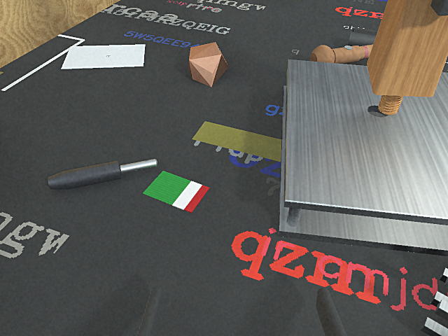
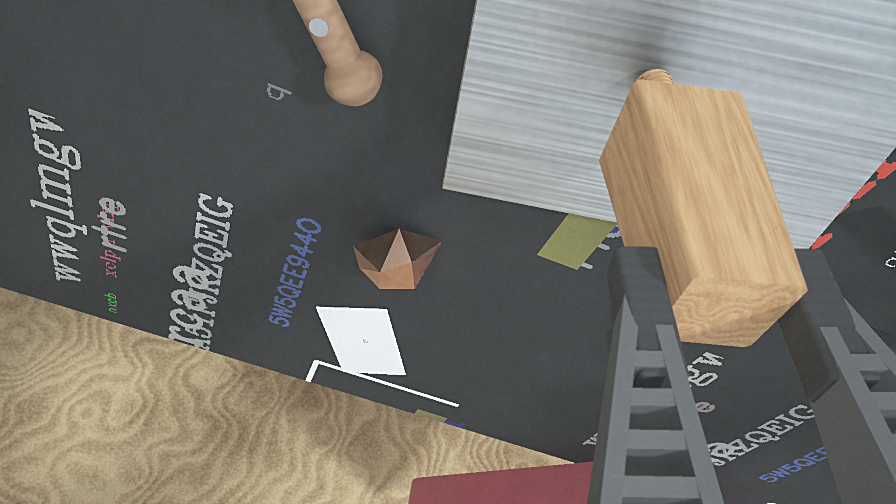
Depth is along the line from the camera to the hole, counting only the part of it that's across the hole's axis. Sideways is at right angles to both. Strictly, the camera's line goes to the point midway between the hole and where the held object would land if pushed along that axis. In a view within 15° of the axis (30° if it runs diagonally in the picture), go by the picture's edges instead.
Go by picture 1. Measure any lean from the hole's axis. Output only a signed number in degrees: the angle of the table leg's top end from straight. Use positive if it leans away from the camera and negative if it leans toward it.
-8
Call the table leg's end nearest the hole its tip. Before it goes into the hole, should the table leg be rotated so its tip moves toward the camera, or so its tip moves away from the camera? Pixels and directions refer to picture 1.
It should be rotated so its tip moves toward the camera.
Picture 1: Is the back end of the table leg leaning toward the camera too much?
Yes
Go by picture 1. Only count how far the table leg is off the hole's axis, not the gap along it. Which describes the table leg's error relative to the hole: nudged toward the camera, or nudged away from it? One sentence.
It's nudged away from the camera.
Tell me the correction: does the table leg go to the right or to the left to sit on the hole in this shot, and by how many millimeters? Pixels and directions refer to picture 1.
To the left, 4 millimeters
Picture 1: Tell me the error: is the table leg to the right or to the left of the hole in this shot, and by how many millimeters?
To the right, 4 millimeters
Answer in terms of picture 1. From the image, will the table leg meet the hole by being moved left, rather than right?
Yes
